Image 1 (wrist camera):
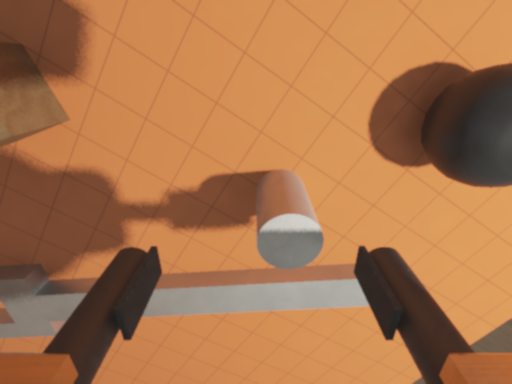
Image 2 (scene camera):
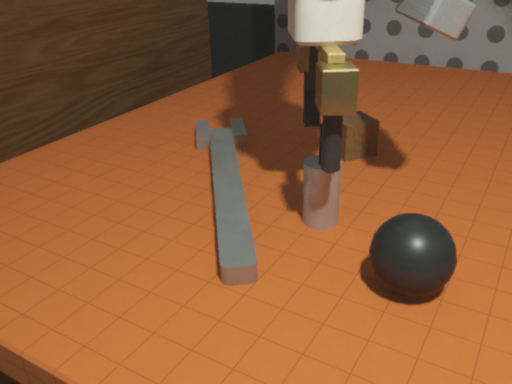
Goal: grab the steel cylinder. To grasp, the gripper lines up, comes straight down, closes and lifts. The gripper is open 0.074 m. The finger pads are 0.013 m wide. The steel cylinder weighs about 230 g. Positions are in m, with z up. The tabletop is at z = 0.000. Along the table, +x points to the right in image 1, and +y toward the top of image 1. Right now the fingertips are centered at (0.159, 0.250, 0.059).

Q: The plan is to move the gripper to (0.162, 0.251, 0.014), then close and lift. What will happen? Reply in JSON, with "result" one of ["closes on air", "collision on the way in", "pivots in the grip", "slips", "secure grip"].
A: {"result": "secure grip"}

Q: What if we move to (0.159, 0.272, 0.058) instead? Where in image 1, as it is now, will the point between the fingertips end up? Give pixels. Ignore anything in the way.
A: (259, 206)

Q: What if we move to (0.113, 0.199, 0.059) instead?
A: (157, 346)

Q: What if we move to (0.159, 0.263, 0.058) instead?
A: (257, 229)

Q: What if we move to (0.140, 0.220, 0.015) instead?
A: (224, 249)

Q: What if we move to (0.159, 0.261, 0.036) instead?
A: (257, 203)

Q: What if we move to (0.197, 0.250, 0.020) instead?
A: (331, 208)

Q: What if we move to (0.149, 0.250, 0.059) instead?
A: (230, 258)
